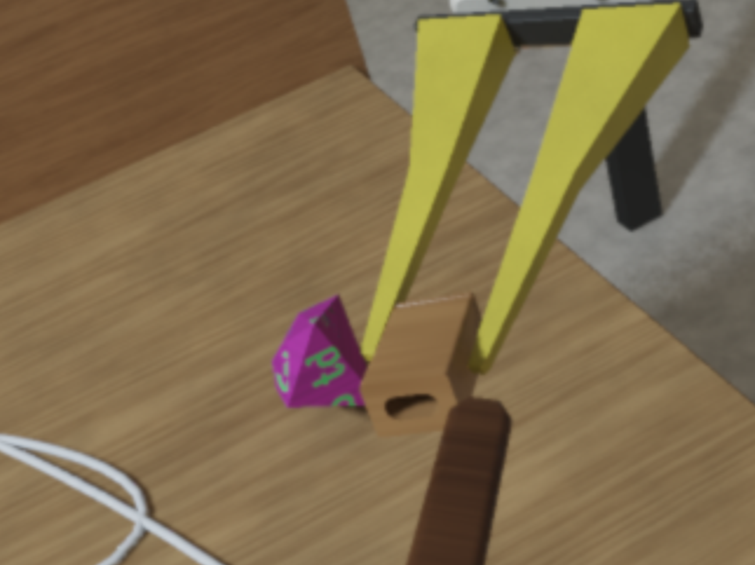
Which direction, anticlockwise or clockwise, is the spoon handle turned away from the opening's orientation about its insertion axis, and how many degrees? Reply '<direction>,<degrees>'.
clockwise,18
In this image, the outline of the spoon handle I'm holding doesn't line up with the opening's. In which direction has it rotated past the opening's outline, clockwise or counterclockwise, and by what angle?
Clockwise, 18°.
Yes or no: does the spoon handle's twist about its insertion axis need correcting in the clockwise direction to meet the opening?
No
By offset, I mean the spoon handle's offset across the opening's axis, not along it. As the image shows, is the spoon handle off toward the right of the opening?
Yes
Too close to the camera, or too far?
Too close.
